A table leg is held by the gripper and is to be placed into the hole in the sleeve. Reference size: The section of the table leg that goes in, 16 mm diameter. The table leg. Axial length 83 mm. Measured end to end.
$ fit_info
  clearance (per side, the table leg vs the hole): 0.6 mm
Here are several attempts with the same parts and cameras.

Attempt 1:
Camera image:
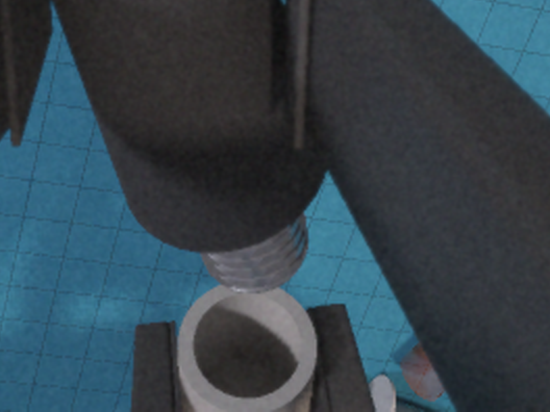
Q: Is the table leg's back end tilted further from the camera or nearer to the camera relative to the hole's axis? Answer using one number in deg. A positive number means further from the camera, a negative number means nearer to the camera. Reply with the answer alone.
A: -1.7
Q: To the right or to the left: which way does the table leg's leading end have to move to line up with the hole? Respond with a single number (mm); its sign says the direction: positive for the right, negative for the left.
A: -0.6
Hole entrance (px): (247, 344)

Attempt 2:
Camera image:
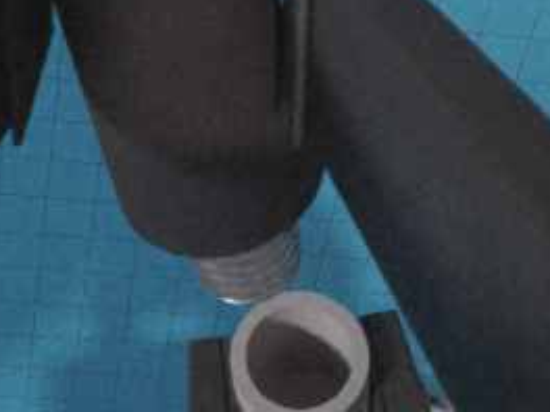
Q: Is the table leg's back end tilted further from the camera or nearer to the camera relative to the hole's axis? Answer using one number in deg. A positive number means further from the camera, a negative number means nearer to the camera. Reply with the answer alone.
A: 1.0
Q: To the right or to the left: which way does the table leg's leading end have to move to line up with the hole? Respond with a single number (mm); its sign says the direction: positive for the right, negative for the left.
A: 5.9
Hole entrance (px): (299, 355)

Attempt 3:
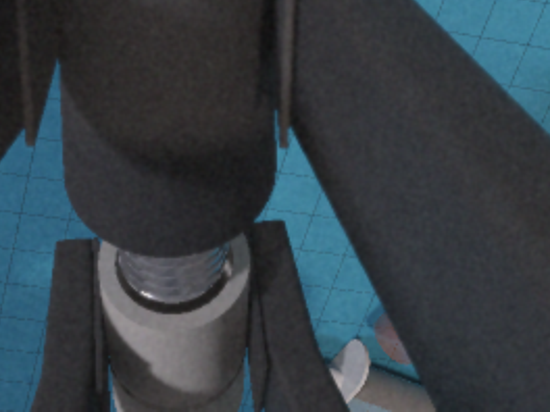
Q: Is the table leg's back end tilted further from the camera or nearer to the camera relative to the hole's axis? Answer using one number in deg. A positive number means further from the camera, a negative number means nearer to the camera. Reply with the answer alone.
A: 0.0
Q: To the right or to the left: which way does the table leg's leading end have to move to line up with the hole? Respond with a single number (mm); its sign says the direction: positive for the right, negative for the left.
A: 0.1
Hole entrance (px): (174, 259)

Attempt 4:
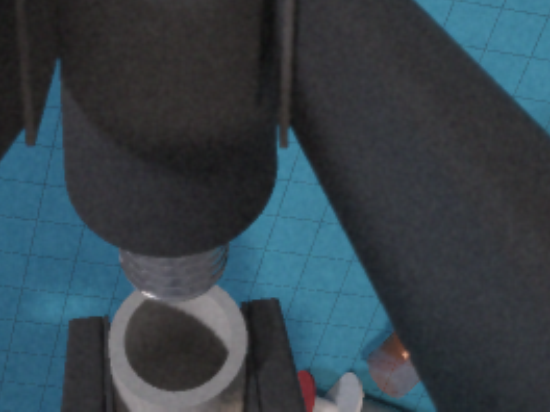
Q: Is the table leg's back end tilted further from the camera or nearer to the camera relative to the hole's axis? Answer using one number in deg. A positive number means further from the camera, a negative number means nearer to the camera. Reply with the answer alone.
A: 0.0
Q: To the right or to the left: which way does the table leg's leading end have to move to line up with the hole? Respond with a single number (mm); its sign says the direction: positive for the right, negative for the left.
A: 0.0
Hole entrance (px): (177, 338)
